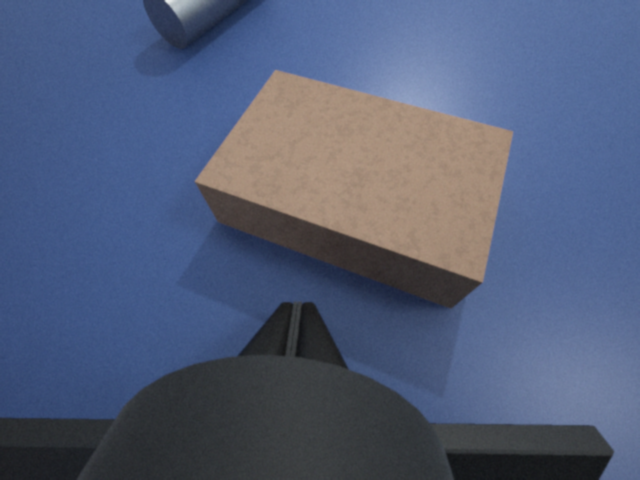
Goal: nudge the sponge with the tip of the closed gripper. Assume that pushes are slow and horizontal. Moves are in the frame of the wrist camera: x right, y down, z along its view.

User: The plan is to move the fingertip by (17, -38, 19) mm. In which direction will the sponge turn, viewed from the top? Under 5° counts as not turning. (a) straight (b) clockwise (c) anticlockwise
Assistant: a

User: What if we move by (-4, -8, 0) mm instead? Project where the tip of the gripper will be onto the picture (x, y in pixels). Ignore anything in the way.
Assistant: (287, 292)

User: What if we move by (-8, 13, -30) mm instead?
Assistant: (258, 395)
